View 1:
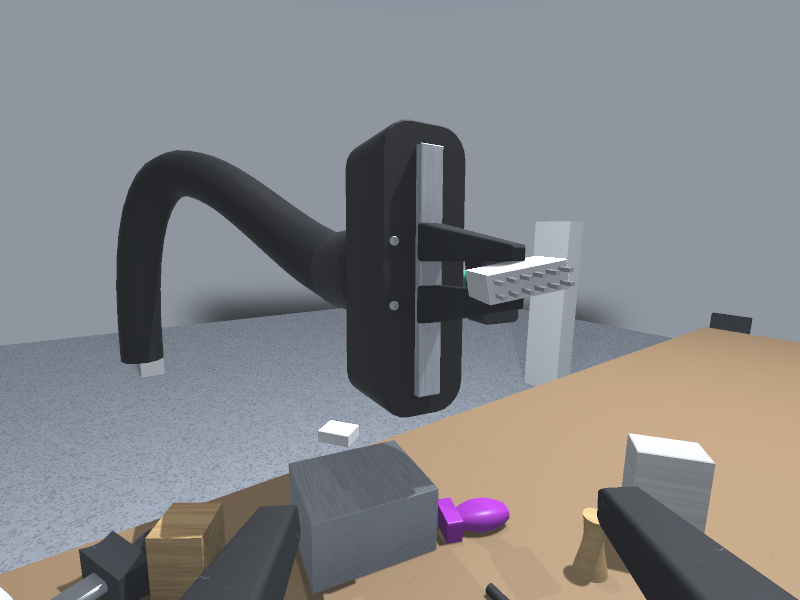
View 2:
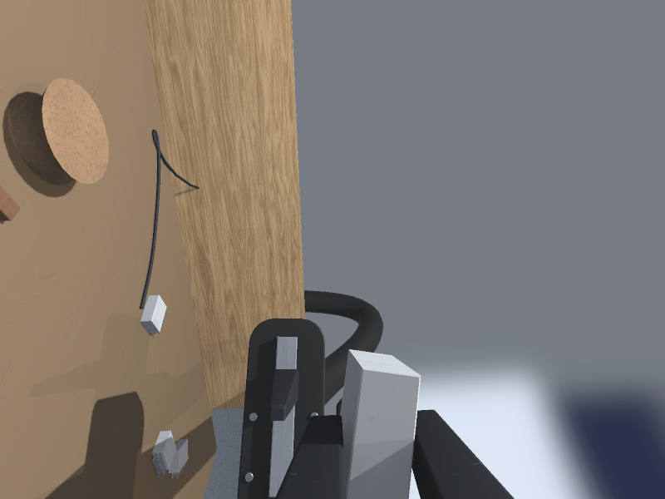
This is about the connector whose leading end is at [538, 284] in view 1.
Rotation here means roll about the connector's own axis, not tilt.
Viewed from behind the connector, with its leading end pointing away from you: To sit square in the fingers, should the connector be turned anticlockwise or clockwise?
anticlockwise

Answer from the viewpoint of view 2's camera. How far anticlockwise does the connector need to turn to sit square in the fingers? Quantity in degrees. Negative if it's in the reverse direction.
11

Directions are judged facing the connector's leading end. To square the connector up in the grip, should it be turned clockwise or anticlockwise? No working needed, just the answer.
clockwise
